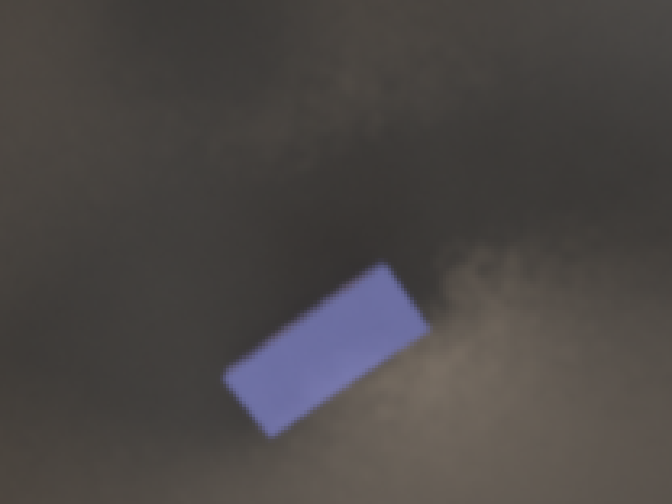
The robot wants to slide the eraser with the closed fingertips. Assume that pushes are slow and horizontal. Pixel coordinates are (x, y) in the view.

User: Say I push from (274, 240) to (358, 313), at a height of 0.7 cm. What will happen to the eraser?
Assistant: It slides, and turns clockwise by about 30° (seen from above).
